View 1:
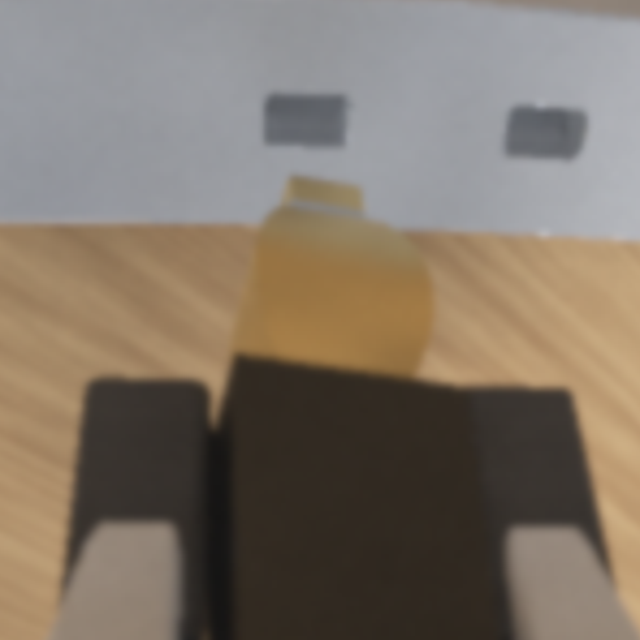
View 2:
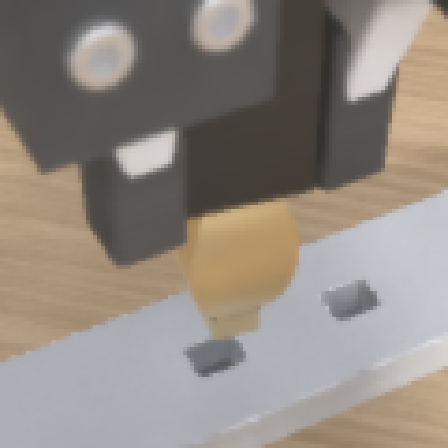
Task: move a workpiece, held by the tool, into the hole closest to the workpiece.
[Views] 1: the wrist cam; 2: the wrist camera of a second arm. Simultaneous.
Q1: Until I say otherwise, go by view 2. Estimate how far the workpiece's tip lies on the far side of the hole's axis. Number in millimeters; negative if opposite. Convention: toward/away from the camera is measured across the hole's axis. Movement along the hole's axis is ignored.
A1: -1.5
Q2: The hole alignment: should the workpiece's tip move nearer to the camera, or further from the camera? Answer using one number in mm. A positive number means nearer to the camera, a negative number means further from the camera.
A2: -1.5
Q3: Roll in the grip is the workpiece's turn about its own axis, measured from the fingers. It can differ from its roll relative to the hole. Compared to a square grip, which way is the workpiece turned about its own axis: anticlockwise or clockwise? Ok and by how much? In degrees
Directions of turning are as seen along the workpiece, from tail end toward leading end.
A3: 10° clockwise
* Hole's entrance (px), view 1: (306, 122)
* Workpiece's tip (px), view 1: (319, 200)
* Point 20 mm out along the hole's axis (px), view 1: (316, 294)
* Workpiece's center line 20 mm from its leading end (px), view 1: (333, 400)
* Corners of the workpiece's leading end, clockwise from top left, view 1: (288, 172), (364, 185), (349, 228), (275, 216)
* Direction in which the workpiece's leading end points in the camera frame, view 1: [-0.01, -0.76, 0.65]
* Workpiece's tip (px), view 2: (231, 323)
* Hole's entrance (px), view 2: (215, 354)
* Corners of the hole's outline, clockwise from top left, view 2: (182, 350), (230, 330), (249, 358), (201, 378)
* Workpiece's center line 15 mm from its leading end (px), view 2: (232, 225)
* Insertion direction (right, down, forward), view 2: [0.00, 0.61, 0.80]
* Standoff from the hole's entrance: 7.2 mm
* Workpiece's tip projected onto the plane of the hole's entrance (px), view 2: (231, 364)
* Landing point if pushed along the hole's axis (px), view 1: (315, 145)
